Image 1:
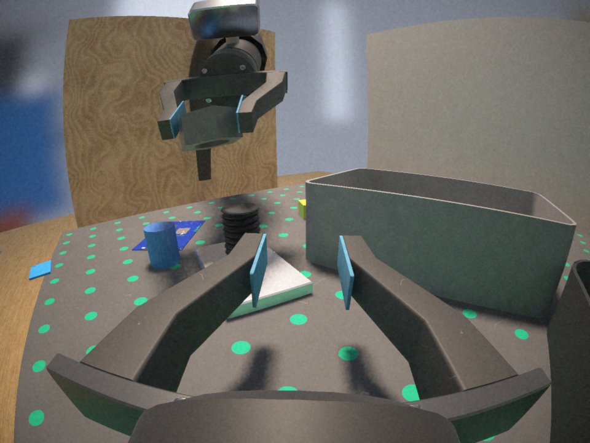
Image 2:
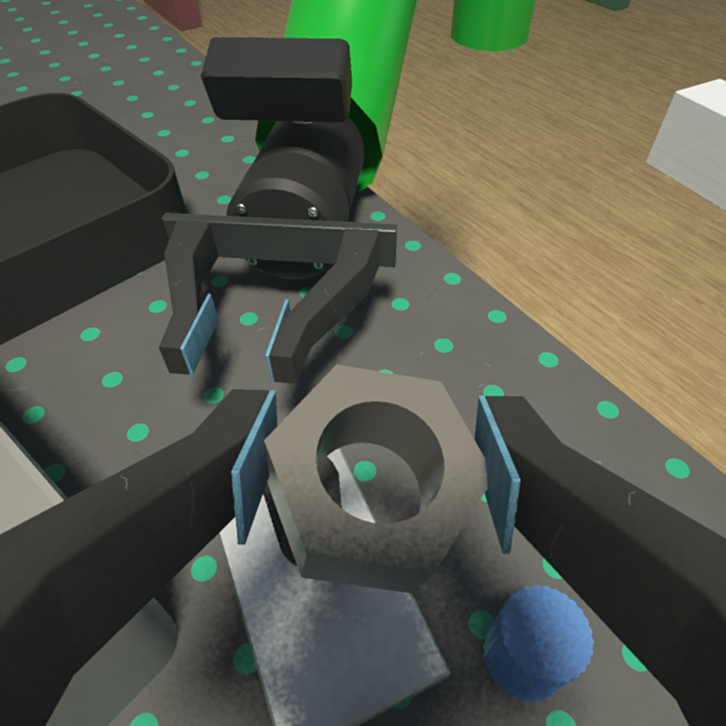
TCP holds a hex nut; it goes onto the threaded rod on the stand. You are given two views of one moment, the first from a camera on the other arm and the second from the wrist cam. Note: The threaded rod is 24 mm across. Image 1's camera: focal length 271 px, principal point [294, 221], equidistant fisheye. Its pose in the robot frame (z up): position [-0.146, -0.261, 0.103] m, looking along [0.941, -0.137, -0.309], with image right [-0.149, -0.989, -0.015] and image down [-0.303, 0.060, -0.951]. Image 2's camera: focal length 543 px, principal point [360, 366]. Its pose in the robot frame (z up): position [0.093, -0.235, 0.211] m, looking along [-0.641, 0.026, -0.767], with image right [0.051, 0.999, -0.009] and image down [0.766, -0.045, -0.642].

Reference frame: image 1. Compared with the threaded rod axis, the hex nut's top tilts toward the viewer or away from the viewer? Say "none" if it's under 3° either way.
Away
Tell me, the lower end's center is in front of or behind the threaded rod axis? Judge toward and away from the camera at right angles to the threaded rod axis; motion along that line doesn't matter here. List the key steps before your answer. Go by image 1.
Image 1: lower end at [211, 144], threaded rod at [240, 206]
Image 2: lower end at [366, 494], threaded rod at [300, 480]
Let g be the gap along the axis, d the offset away from image 1's camera, and s the offset to the right in image 1
s ≈ -15.6 mm
In image 1 it looks 43.4 mm out along the axis: 0.97 g + 0.25 d + 0.01 s = 43.4
In image 2 it looks -6.1 mm out along the axis: 0.48 g - 0.87 d + 0.07 s = -6.1
Solving: g = 38.0 mm, d = 26.7 mm
Answer: Behind
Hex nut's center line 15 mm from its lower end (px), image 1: [208, 122]
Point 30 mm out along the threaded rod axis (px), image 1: [237, 157]
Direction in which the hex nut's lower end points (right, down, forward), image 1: [0.17, 0.97, 0.19]
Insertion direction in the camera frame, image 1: [0.01, 0.95, 0.31]
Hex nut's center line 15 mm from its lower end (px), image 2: [376, 469]
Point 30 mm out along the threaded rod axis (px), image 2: [289, 424]
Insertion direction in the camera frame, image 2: [0.01, 0.64, 0.77]
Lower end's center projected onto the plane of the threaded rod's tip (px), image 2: [366, 558]
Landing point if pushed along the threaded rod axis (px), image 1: [215, 199]
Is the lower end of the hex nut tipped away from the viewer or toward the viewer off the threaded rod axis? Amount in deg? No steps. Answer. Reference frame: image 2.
9° away
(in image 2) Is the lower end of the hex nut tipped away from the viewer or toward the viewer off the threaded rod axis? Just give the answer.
Away
